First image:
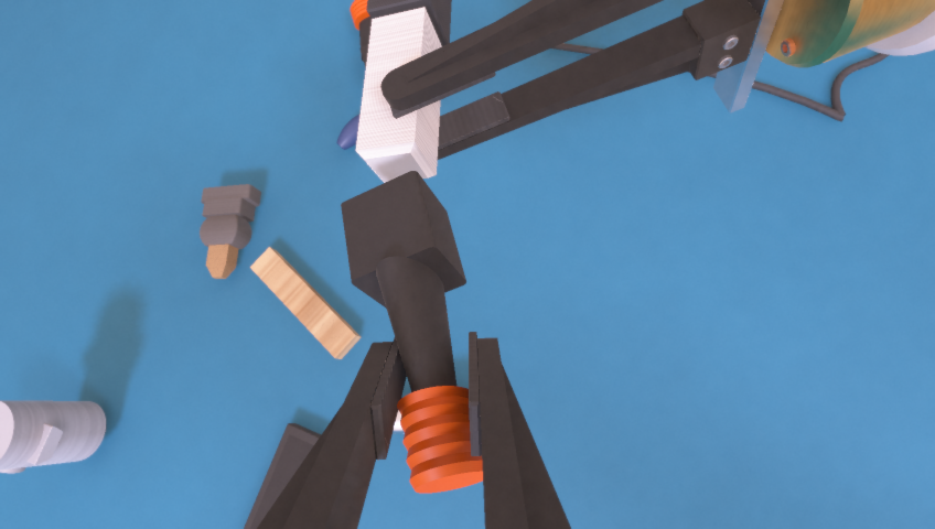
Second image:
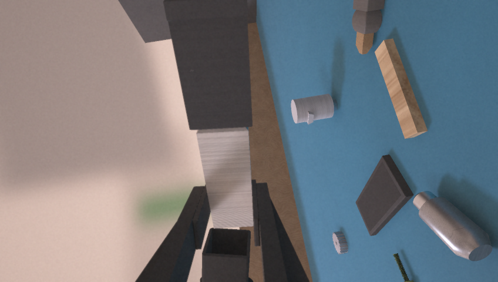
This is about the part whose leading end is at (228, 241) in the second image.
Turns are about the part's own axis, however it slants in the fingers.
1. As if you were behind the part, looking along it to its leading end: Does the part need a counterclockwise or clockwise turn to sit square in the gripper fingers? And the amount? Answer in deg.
Clockwise, 19 degrees

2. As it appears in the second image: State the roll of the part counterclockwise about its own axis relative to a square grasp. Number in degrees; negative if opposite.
-19

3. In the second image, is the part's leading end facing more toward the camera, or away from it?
Toward

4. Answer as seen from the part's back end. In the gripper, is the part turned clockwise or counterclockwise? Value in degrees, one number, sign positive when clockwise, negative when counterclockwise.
-19

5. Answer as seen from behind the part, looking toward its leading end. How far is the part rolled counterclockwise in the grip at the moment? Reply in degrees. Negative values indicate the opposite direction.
19
